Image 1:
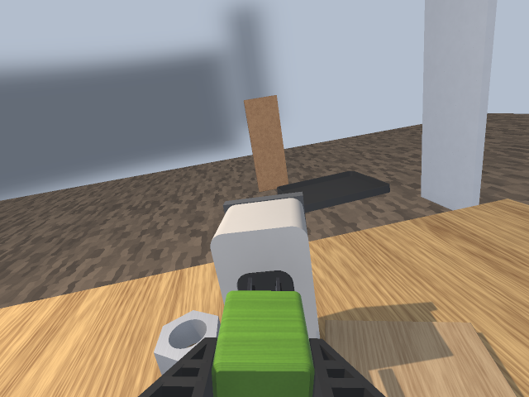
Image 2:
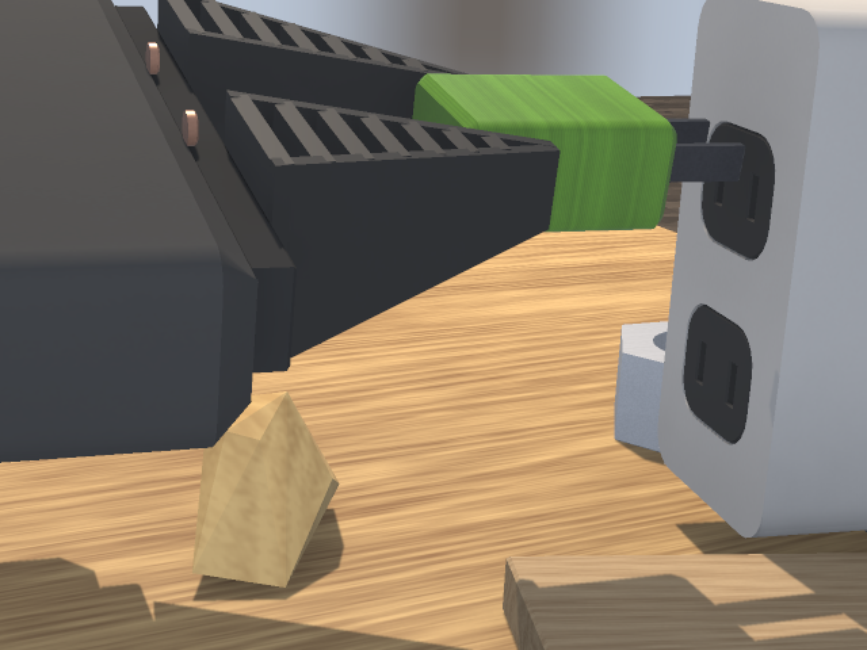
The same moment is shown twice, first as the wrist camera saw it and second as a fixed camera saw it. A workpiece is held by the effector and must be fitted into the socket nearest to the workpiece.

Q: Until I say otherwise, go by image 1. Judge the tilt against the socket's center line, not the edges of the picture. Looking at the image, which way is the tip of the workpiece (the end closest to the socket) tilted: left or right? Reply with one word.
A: left

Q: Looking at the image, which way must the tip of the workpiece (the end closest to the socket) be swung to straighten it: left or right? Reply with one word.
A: right

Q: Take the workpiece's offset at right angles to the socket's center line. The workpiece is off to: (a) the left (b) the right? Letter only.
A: a

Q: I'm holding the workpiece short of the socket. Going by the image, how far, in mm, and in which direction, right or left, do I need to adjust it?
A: 1.5 mm, right

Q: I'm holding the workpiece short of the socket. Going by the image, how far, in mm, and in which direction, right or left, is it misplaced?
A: 1.5 mm, left

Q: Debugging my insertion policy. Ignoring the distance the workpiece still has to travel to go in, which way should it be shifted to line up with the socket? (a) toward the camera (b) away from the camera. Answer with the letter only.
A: b

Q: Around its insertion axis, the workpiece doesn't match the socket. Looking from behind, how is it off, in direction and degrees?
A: Clockwise by 9.3°
